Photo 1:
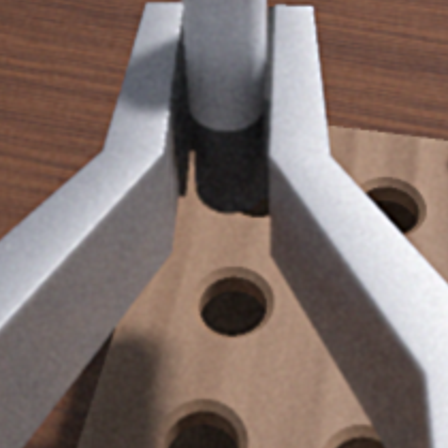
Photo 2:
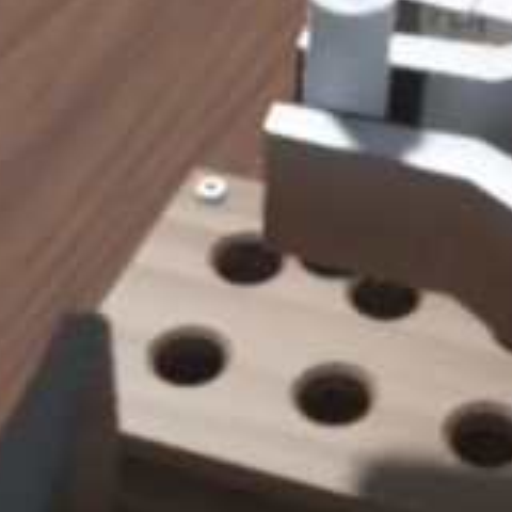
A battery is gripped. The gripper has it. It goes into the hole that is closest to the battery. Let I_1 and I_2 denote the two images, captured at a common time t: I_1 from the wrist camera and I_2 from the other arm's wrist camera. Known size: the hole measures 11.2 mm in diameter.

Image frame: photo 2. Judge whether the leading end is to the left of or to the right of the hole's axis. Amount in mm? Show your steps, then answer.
Leading end at (333, 255), hole at (334, 394)
Gap along the axis ≈ 28.0 mm
Pushed straight in, it lands at (334, 394)
Its miss has a component of 0.1 px to the left
Scale that way ≈ 6.68 px/mm
Offset = 0.1 / 6.68 = 0.0 mm
So: 0.0 mm
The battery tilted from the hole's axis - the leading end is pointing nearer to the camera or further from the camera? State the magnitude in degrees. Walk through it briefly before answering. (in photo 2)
If it were straight, the battery would be seen about 48° from end-on
It's seen about 47° from end-on
Its top leans 48 - 47 = 1° nearer to the camera, so its leading end points further from the camera
So: 1° further
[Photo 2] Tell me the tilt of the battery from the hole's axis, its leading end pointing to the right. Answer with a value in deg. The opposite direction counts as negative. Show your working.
Leading end at (333, 255)
30 mm back along its center line: (346, 81)
If it were straight, that would be at (331, 77)
The difference has a component of 14.5 px to the right
At about 8.02 px/mm, that's 14.5 / 8.02 = 1.8 mm
Its top leans asin(1.8 / 30) = 3° that way, so its leading end points to the left
So: -3
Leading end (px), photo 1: (230, 185)
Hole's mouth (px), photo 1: (232, 301)
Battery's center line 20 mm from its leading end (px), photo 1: (227, 94)
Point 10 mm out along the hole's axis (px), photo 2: (334, 347)
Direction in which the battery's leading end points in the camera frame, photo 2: [-0.05, 0.71, 0.70]
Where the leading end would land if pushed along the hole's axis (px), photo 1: (231, 301)
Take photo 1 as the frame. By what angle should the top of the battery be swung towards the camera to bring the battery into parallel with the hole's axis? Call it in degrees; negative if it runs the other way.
-4
